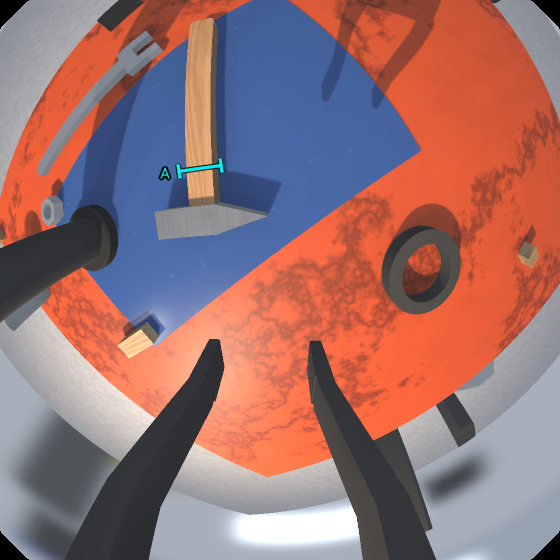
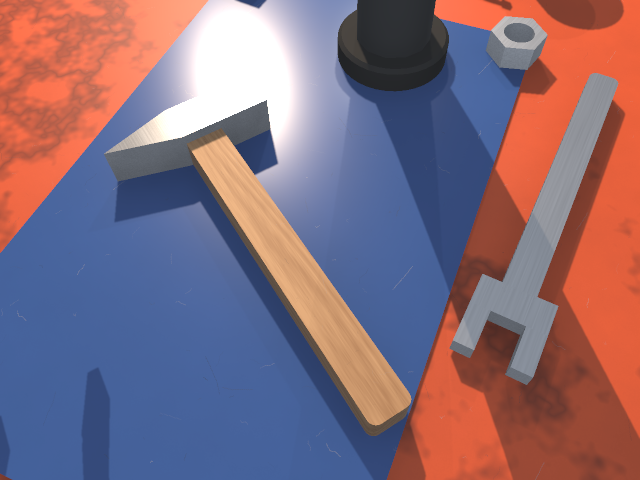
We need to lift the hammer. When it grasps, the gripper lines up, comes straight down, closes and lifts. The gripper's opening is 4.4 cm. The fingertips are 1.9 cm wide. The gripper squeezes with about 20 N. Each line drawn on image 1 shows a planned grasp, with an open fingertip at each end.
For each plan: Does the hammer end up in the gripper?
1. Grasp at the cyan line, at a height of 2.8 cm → No.
